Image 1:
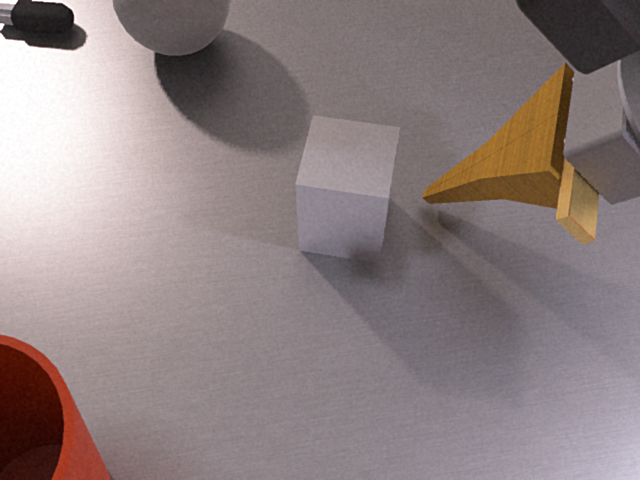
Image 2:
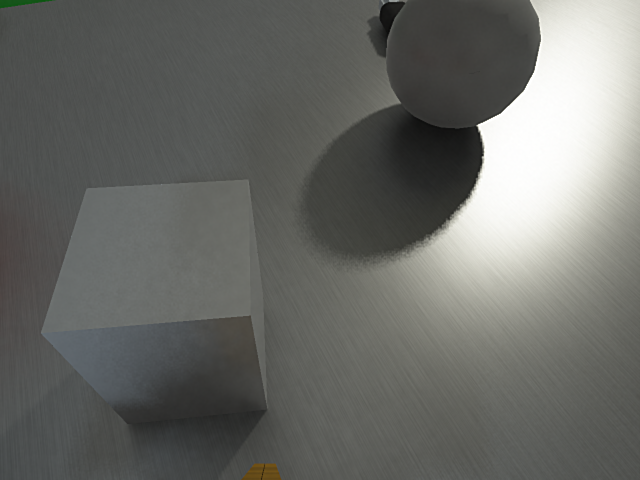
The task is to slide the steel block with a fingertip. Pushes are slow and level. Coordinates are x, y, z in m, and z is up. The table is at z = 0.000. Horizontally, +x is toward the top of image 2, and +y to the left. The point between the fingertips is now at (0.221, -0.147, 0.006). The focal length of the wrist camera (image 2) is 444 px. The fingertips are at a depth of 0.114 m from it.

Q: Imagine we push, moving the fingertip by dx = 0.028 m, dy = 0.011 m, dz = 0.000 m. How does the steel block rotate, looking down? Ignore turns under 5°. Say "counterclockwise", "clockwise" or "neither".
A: counterclockwise

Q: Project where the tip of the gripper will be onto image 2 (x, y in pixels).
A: (236, 367)

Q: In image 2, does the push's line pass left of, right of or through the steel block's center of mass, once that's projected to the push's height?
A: Right of it
